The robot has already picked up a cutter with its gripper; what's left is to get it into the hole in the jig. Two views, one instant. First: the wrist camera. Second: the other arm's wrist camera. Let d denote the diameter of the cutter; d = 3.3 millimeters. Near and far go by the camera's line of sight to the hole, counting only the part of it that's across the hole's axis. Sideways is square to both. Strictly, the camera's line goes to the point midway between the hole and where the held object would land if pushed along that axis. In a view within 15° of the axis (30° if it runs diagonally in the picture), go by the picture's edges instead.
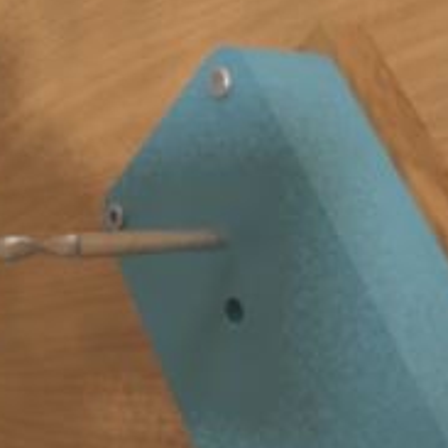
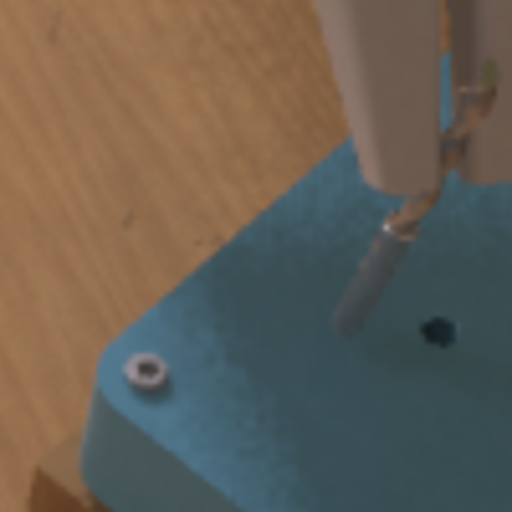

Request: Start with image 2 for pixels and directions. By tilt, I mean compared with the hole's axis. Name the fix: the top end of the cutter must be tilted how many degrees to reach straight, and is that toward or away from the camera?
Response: 8 degrees away from the camera
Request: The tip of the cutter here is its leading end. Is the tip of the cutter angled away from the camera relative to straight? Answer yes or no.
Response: yes
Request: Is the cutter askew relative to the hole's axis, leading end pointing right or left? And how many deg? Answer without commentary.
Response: 6° left
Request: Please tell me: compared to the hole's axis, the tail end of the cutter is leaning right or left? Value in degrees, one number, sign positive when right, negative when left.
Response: 6
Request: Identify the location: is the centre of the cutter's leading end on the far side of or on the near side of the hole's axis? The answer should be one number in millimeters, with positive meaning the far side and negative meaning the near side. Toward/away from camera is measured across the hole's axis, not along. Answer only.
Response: -5.2
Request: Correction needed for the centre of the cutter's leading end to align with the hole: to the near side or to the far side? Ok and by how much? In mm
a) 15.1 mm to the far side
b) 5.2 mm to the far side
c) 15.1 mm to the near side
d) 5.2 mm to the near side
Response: b
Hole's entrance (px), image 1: [233, 312]
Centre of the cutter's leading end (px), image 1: [225, 238]
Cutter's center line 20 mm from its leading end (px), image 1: [95, 245]
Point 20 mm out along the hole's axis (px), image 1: [119, 325]
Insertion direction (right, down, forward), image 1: [0.81, -0.07, 0.58]
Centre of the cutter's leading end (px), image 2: [345, 324]
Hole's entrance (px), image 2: [440, 331]
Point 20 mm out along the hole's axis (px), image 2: [485, 216]
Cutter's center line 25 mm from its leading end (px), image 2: [408, 214]
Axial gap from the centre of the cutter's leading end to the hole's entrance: 2.1 mm
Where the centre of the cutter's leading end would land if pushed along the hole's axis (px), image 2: [341, 336]
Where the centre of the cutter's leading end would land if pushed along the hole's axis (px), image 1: [236, 238]
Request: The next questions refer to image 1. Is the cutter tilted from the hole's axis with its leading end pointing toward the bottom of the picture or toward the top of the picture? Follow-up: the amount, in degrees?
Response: 1° down
